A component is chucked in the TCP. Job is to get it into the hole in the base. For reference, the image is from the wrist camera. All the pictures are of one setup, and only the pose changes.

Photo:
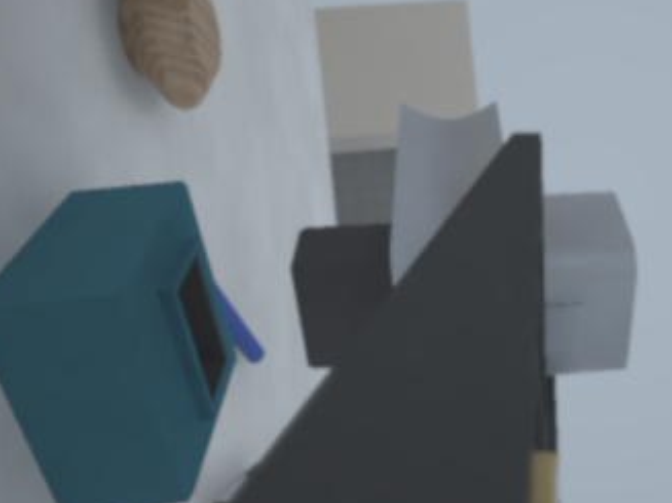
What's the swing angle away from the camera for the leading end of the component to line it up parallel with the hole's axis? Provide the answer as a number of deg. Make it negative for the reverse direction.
1
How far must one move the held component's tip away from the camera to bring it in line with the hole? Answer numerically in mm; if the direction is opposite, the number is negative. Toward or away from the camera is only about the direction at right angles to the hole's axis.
5.1
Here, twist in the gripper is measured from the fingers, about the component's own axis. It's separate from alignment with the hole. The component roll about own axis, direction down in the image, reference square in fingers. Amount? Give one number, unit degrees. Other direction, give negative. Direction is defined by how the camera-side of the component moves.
0
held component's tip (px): (303, 299)
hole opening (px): (204, 328)
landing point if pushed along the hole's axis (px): (194, 312)

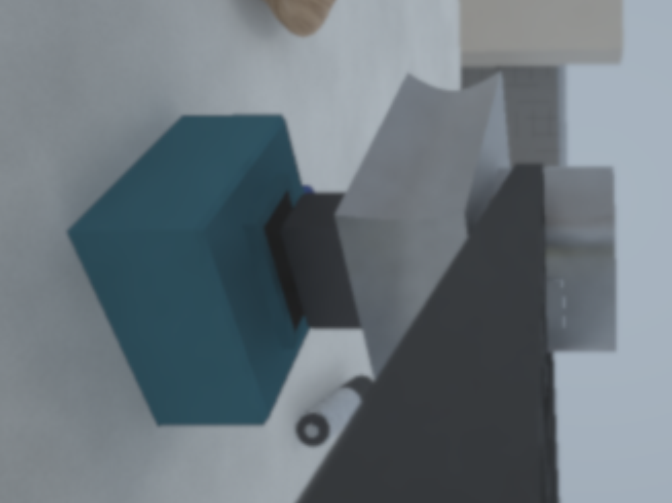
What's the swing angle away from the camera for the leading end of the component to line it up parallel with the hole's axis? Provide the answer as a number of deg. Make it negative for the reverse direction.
0
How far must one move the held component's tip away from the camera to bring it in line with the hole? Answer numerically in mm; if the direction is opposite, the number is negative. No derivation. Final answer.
0.0
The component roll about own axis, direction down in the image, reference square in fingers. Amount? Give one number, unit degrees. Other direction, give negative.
0
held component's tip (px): (304, 261)
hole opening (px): (291, 261)
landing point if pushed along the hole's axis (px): (291, 261)

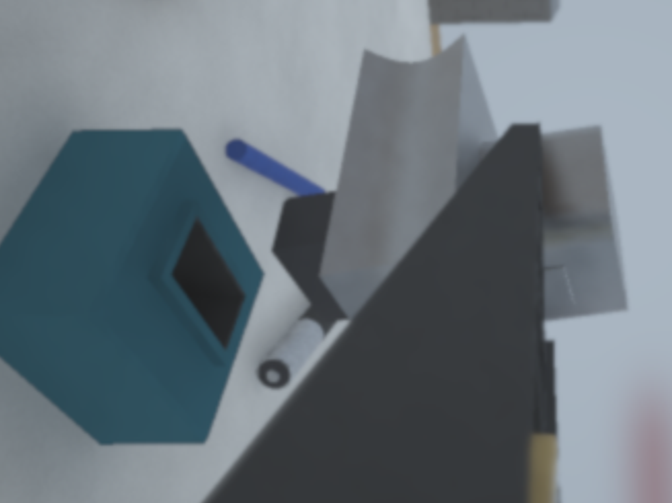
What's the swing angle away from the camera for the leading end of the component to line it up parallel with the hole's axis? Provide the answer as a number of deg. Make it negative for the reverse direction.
-3
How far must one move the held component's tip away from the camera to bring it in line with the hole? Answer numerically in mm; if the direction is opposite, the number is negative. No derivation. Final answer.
-3.1
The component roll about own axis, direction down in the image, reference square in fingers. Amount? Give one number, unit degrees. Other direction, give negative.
16
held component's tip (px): (303, 262)
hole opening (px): (212, 285)
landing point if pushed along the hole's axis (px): (220, 263)

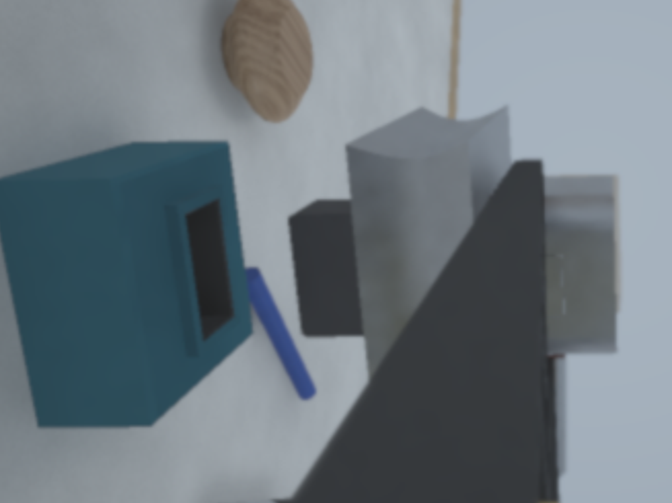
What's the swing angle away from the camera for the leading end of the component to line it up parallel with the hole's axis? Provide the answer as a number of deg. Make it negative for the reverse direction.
0
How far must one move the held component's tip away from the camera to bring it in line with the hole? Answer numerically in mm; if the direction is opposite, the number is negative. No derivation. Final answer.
0.0
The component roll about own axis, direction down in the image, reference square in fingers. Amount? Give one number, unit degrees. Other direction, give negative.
-19
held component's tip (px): (305, 267)
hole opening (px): (211, 268)
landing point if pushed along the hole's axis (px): (211, 268)
